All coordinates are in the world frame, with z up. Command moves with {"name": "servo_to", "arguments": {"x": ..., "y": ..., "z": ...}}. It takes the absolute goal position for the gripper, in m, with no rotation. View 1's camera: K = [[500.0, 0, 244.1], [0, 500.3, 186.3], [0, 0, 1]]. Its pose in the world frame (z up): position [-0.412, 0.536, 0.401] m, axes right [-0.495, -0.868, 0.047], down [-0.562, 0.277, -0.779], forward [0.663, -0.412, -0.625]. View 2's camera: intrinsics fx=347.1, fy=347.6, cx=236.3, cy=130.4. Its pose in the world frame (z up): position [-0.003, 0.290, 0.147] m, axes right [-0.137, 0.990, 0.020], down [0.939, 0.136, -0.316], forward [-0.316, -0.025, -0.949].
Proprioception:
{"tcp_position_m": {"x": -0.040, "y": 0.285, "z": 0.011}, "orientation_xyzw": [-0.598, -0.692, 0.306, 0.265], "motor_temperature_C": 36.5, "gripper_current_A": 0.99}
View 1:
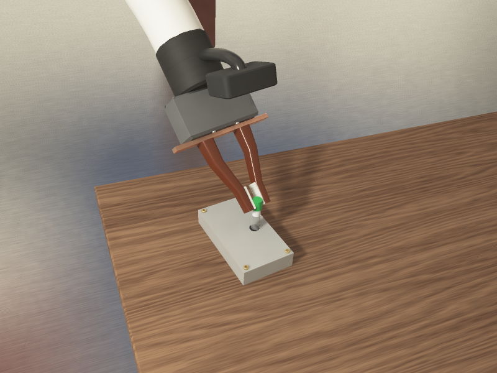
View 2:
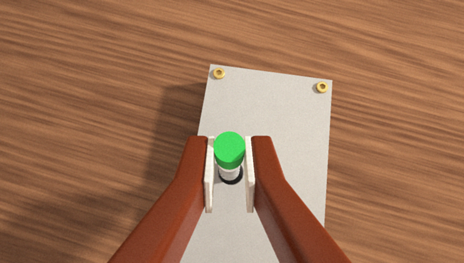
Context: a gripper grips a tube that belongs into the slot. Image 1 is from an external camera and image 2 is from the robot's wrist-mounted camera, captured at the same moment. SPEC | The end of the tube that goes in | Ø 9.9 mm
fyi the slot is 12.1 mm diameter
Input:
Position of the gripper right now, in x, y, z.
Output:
{"x": -0.040, "y": 0.285, "z": 0.011}
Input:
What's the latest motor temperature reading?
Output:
36.5 C
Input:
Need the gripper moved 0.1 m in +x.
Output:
{"name": "servo_to", "arguments": {"x": 0.060, "y": 0.285, "z": 0.011}}
